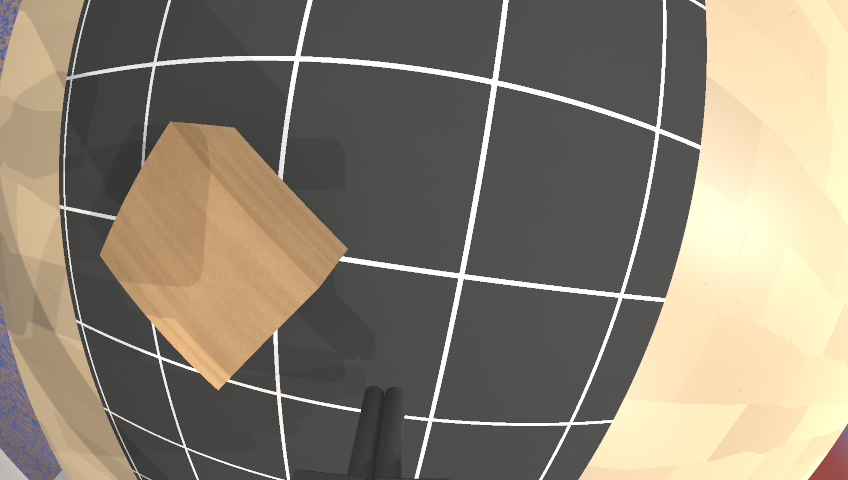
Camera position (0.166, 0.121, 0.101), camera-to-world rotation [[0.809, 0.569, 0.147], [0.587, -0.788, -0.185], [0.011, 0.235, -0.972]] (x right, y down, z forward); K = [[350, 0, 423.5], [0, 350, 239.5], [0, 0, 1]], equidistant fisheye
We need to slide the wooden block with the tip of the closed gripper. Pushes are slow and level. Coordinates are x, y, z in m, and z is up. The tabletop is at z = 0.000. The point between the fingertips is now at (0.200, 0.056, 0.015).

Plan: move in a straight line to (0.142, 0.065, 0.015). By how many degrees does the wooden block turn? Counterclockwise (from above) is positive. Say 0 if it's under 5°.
0

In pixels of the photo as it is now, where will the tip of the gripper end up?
(239, 276)
